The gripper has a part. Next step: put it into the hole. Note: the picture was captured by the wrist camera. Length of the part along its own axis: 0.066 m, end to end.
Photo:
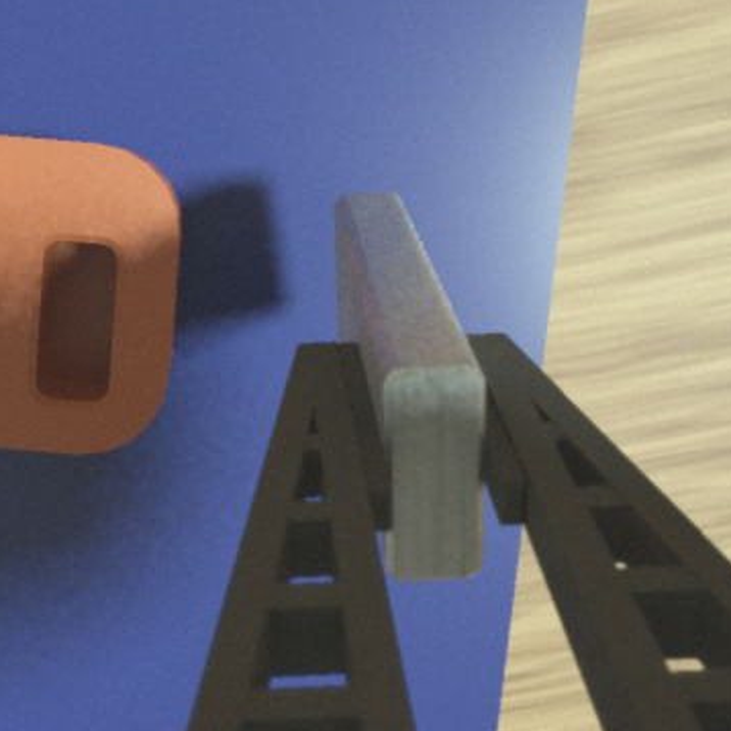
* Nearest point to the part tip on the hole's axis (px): (69, 331)
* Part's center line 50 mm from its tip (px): (413, 410)
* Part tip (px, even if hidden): (368, 268)
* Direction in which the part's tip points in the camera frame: [0.02, -0.37, 0.93]
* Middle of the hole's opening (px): (75, 322)
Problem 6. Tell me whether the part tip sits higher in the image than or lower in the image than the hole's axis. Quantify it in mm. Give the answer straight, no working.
Higher, 8.5 mm
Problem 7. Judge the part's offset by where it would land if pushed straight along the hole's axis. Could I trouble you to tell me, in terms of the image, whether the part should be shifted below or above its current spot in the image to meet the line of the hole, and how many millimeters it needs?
Below, 8.5 mm
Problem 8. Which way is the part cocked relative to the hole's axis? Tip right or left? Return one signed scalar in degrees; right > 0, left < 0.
1
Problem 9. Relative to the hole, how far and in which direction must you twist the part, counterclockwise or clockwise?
Twist it 8° clockwise.
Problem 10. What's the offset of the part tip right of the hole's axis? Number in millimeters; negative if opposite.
40.4
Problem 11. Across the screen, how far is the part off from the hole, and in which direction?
40.4 mm to the right
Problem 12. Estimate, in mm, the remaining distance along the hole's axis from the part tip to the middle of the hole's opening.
Can't tell exactly from nearly end-on: roughly 0 to 19 mm. A look from the side would help.
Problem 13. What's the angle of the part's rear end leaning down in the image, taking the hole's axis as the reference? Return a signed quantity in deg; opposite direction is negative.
12
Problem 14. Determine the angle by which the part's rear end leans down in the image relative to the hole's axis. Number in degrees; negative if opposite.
12
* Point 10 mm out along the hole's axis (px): (68, 331)
